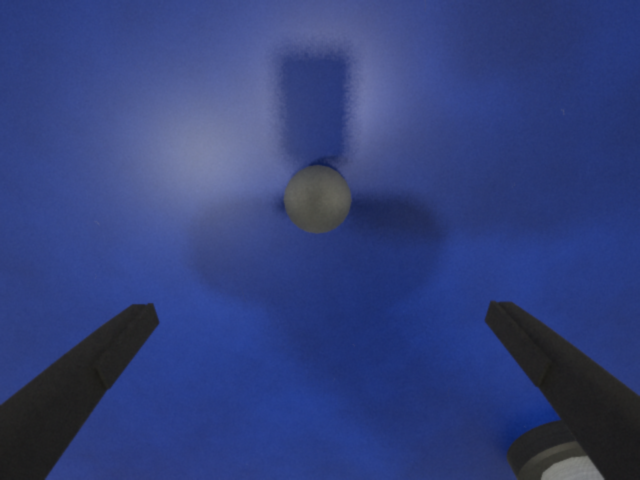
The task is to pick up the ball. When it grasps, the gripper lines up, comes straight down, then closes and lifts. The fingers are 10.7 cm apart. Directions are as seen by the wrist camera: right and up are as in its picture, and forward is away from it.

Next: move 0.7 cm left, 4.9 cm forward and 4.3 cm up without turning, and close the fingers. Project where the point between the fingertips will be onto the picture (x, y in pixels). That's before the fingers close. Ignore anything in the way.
[306, 200]

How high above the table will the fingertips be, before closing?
1.8 cm

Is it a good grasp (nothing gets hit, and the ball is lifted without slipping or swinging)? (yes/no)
yes

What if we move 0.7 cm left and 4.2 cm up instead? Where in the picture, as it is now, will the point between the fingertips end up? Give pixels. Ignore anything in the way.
[299, 181]
